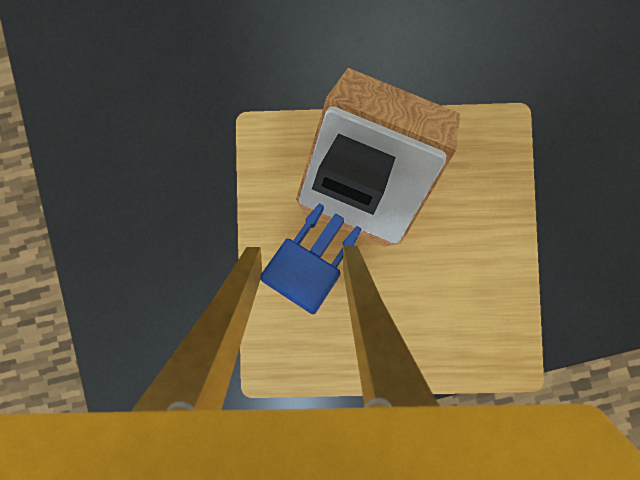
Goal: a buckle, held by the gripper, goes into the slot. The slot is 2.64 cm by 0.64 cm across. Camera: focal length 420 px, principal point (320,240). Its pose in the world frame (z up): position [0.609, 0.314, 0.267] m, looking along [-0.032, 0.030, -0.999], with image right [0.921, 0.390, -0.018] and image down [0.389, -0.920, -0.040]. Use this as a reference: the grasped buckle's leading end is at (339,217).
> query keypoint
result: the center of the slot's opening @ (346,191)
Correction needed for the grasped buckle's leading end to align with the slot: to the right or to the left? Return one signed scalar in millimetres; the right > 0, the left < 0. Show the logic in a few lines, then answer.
Leading end at (339,217), slot at (346,191)
Gap along the axis ≈ 20.1 mm
Pushed straight in, it lands at (350,194)
Its miss has a component of 4.2 px to the right
Scale that way ≈ 1.98 px/mm
Offset = 4.2 / 1.98 = 2.1 mm
=> -2.1

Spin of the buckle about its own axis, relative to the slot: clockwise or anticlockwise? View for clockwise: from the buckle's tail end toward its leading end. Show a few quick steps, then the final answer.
Across its leading end, its midline runs from (319,205) to (360,230)
Matched to the slot, that would run from (319,204) to (360,230)
So it's rolled about 2° anticlockwise
=> Anticlockwise

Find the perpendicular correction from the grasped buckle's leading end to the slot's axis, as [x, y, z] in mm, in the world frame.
[-2.1, 0.6, 0.6]

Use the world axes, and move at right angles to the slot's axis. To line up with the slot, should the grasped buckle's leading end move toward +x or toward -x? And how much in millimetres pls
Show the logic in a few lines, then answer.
Move to the right ≈ -2.1 mm, along [1.00, -0.02, -0.02]
Move further from the camera ≈ -0.8 mm, along [-0.02, -0.70, -0.71]
x: -2.1 × 1.0 + -0.8 × -0.02 = -2.1 mm
=> -x, 2.1 mm

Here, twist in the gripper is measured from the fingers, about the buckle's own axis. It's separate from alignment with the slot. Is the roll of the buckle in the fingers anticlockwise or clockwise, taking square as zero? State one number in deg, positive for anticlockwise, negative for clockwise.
0

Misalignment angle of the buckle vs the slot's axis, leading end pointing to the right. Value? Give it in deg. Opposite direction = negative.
10

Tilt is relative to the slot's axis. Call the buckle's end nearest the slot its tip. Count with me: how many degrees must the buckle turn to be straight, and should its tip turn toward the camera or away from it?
32 degrees, away from the camera.

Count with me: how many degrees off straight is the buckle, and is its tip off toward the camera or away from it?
32 degrees, toward the camera.

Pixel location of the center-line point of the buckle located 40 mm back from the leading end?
(292,287)

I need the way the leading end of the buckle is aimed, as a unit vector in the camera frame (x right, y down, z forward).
[0.55, -0.80, 0.25]

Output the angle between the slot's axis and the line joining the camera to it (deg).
36°
